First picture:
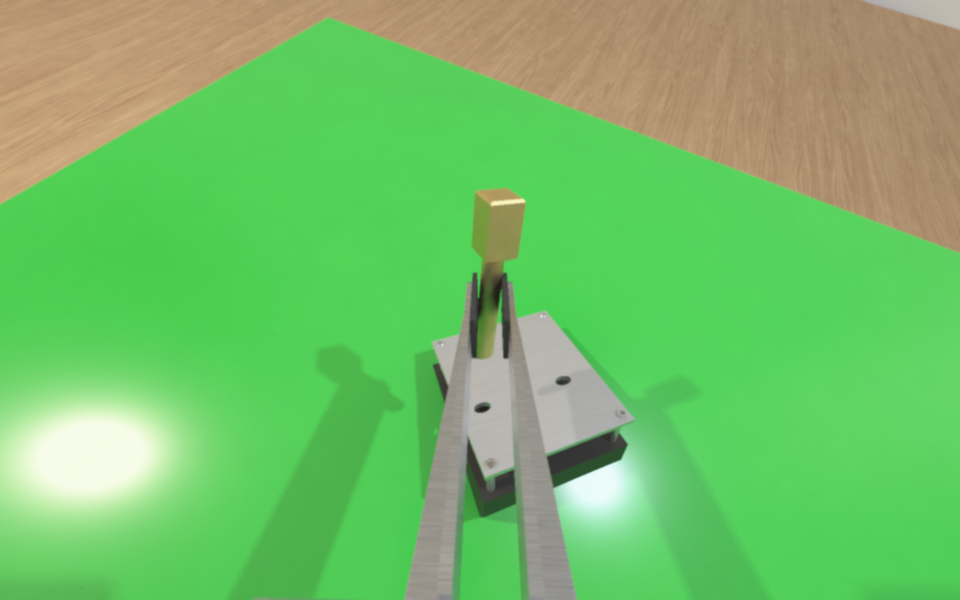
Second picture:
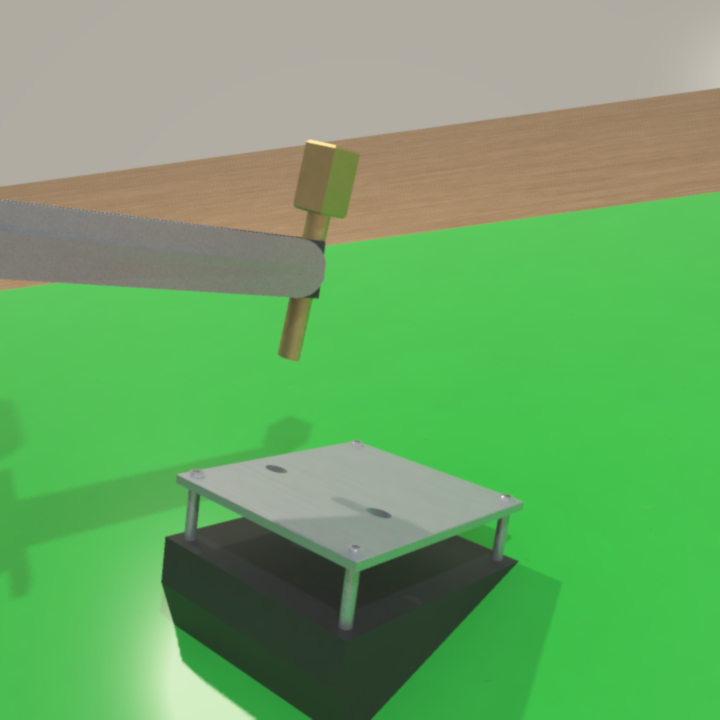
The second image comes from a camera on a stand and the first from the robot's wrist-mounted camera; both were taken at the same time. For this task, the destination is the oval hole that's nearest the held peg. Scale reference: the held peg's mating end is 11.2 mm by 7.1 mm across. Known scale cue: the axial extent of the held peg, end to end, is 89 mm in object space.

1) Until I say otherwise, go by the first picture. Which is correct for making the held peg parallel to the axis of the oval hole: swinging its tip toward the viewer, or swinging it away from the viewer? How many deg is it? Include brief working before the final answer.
If it were straight, the held peg would be seen about 43° from end-on
It's seen about 47° from end-on
Its tail end leans 47 - 43 = 4° away from the viewer, so its tip points toward the viewer
So: away, 4°
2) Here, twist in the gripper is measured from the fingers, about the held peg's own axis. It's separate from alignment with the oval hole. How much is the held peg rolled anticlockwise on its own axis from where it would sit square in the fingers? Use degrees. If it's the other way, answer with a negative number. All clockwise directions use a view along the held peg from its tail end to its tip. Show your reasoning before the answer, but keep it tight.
Across its tip, its midline runs from [474, 356] to [492, 352]
Square in the fingers, that would run from [473, 353] to [493, 355]
So it's rolled about 25° anticlockwise
So: 25
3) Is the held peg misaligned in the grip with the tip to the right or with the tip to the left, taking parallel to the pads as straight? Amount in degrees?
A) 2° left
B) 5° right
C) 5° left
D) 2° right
C
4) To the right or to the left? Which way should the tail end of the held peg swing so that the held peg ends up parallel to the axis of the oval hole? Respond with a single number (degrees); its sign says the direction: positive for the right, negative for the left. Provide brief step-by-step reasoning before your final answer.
Tip at [483, 354]
50 mm back along its center line: [491, 275]
If it were straight, that would be at [482, 279]
The difference has a component of 9.6 px to the right
At about 2.16 px/mm, that's 9.6 / 2.16 = 4.4 mm
Its tail end leans asin(4.4 / 50) = 5° that way, so its tip points to the left
So: -5
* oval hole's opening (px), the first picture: [482, 407]
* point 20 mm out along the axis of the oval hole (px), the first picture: [482, 387]
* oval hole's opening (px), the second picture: [276, 469]
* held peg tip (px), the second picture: [288, 357]
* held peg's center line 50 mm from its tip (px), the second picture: [313, 240]
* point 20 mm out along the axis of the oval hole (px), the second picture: [281, 424]
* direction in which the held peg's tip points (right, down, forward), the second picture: [-0.22, 0.95, 0.21]
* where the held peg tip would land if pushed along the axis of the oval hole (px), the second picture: [275, 470]
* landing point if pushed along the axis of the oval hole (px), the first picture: [484, 408]
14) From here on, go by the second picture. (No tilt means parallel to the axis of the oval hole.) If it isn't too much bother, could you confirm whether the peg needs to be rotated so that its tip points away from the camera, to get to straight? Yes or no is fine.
No
